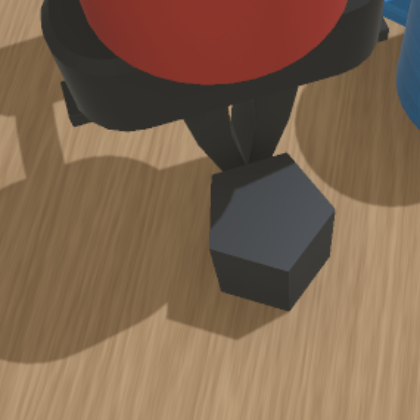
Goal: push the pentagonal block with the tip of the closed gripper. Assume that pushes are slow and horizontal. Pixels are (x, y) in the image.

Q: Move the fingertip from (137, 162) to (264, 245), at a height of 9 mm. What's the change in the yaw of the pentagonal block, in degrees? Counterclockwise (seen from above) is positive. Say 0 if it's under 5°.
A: 0
